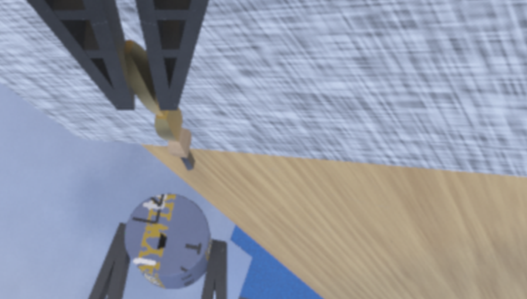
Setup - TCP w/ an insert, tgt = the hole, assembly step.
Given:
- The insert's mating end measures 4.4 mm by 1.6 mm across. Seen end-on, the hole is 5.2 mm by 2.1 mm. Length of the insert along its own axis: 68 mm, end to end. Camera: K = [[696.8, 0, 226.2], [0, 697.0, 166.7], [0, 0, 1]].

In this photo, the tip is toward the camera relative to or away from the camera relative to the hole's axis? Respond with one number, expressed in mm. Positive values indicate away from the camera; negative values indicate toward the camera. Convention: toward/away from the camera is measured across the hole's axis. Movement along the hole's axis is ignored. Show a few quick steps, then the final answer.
Tip at (191, 164), hole at (162, 241)
Gap along the axis ≈ 3.0 mm
Pushed straight in, it lands at (192, 168)
Its miss has a component of 59.8 px away from the camera
Scale that way ≈ 3.17 px/mm
Offset = 59.8 / 3.17 = 18.9 mm
Answer: +18.9
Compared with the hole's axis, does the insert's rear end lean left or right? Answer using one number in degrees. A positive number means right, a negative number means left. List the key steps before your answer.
Tip at (191, 164)
50 mm back along its center line: (150, 87)
If it were straight, that would be at (174, 90)
The difference has a component of 22.2 px left
At about 4.26 px/mm, that's 22.2 / 4.26 = 5.2 mm
Its rear end leans asin(5.2 / 50) = 6° that way, so its tip points right
Answer: -6
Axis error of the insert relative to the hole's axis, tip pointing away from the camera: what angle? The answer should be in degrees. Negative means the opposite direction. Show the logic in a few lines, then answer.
If it were straight, the insert would be seen about 21° from end-on
It's seen about 24° from end-on
Its rear end leans 24 - 21 = 3° away from the camera, so its tip points toward the camera
Answer: -3
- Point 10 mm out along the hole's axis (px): (158, 232)
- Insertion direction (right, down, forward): [0.03, 0.35, 0.94]
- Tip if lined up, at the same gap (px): (161, 239)
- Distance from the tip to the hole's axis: 24.5 mm
